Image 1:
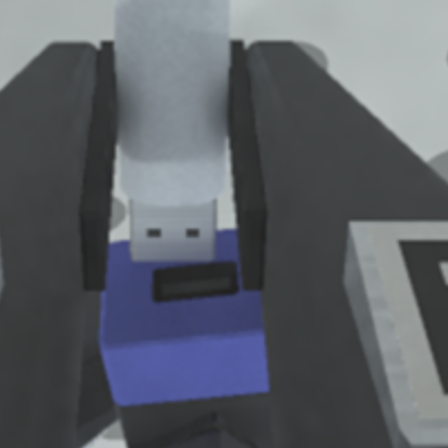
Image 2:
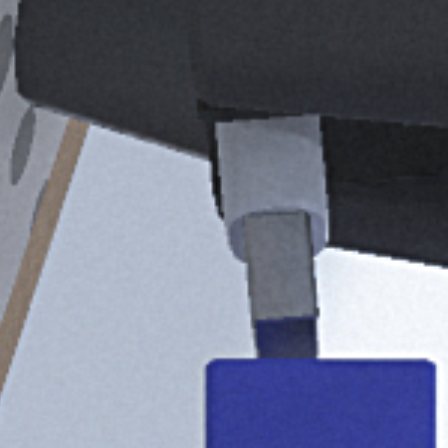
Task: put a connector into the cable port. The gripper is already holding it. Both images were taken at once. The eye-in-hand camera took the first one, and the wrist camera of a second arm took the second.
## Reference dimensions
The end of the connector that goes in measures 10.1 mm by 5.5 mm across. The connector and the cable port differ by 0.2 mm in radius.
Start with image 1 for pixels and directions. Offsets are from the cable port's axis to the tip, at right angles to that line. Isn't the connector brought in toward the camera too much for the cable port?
No
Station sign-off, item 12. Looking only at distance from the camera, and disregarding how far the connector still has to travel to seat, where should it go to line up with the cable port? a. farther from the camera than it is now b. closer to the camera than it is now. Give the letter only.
b
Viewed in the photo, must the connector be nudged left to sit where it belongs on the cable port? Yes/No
No
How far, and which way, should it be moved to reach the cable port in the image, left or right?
1.8 mm right
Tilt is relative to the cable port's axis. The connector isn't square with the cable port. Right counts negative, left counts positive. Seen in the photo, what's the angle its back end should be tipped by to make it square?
8°
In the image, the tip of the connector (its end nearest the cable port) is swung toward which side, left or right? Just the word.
left
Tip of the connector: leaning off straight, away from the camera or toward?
Toward
